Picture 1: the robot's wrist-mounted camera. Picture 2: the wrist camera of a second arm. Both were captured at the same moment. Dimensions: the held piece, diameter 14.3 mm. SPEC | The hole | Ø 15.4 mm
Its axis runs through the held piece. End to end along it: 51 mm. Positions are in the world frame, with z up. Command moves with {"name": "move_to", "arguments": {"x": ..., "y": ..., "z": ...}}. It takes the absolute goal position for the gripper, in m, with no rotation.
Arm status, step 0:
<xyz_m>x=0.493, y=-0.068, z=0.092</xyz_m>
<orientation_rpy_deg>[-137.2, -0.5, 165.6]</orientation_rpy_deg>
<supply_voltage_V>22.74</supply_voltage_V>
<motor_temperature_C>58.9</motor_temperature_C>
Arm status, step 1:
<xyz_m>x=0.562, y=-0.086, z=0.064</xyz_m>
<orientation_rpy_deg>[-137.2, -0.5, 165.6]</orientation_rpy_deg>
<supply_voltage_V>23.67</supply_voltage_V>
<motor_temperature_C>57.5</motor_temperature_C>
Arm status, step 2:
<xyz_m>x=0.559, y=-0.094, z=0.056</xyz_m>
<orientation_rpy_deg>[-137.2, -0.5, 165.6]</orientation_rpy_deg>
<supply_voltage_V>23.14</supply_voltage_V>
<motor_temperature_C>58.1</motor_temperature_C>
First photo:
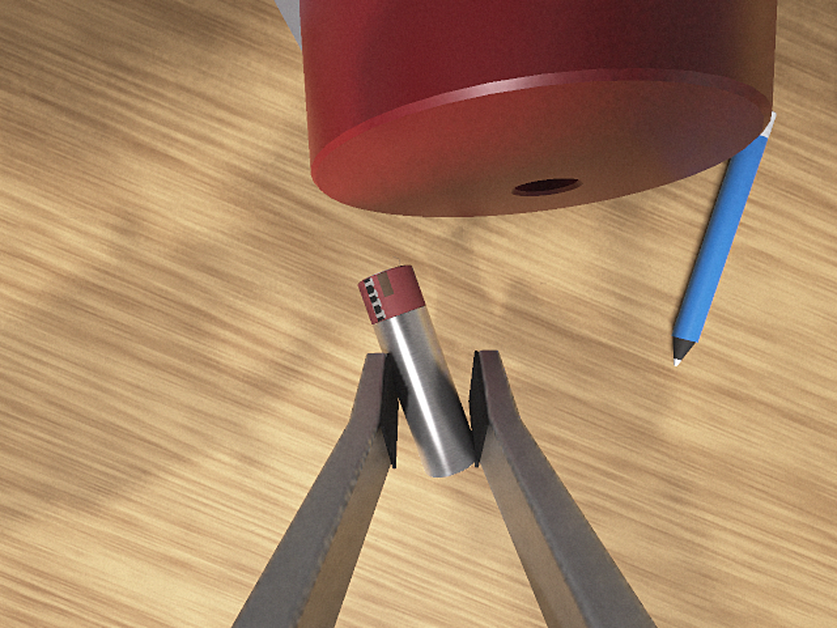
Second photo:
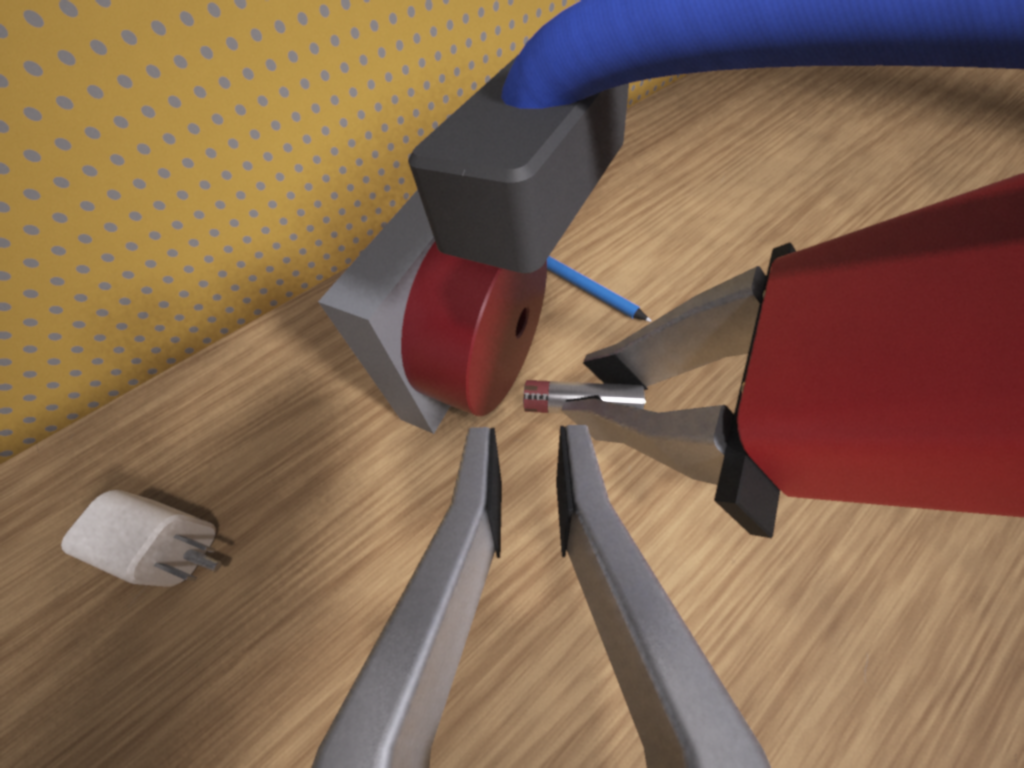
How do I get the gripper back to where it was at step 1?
{"name": "move_to", "arguments": {"x": 0.562, "y": -0.086, "z": 0.064}}
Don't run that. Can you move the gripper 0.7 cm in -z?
{"name": "move_to", "arguments": {"x": 0.559, "y": -0.094, "z": 0.049}}
